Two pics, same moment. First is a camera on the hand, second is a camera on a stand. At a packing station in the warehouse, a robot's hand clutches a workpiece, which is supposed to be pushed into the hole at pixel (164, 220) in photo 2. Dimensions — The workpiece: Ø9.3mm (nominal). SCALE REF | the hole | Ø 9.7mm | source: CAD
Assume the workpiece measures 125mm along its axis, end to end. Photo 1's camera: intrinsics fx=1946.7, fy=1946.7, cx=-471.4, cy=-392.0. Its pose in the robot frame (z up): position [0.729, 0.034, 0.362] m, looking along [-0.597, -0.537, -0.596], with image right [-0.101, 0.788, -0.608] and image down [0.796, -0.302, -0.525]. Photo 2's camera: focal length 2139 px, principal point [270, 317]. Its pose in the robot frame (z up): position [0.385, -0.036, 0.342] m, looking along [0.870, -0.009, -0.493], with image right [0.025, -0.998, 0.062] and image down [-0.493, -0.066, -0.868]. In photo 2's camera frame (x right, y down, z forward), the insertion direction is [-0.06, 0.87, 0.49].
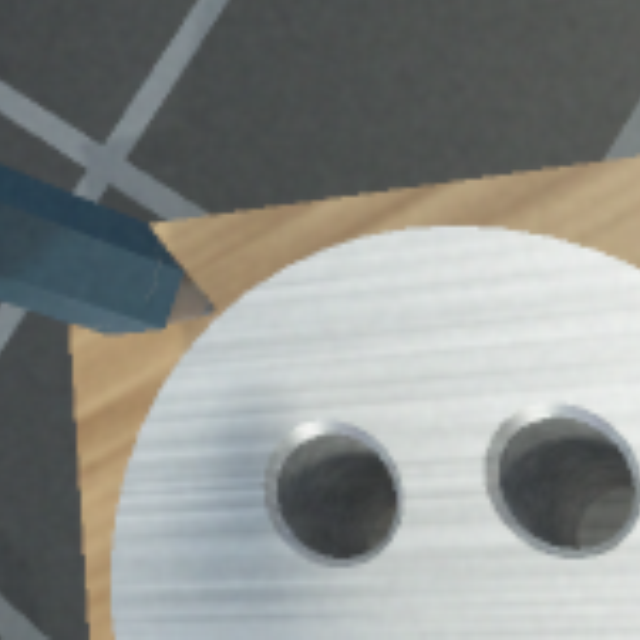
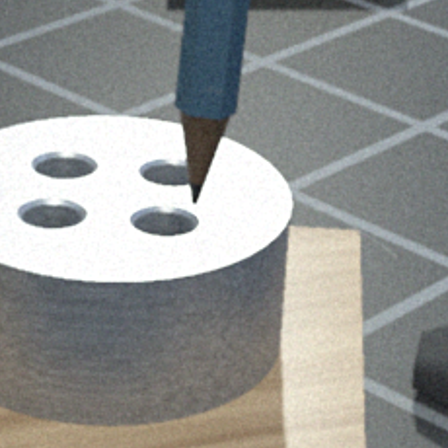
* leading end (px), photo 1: [209, 308]
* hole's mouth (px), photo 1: [332, 492]
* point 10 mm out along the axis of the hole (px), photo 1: [286, 460]
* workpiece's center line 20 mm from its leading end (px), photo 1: [98, 268]
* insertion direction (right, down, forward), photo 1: [0.61, 0.52, 0.60]
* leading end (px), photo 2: [194, 204]
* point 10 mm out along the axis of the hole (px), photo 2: [166, 163]
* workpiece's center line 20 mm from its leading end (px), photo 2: [209, 75]
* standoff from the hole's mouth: 9.6 mm
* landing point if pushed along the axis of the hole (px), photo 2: [191, 260]
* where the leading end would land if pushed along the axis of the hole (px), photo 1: [253, 342]
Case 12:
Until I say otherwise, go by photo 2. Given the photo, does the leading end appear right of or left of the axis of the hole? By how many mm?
4.5 mm right
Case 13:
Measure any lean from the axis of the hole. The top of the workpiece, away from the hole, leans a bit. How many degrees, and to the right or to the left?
4° to the right
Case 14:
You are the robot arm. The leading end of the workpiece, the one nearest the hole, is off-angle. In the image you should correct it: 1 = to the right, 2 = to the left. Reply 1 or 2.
1
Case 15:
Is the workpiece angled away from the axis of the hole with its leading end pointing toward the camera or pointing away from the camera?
toward
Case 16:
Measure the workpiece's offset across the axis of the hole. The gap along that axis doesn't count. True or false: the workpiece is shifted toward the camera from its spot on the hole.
True
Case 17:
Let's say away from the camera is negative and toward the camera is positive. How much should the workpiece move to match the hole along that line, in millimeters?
-12.8 mm
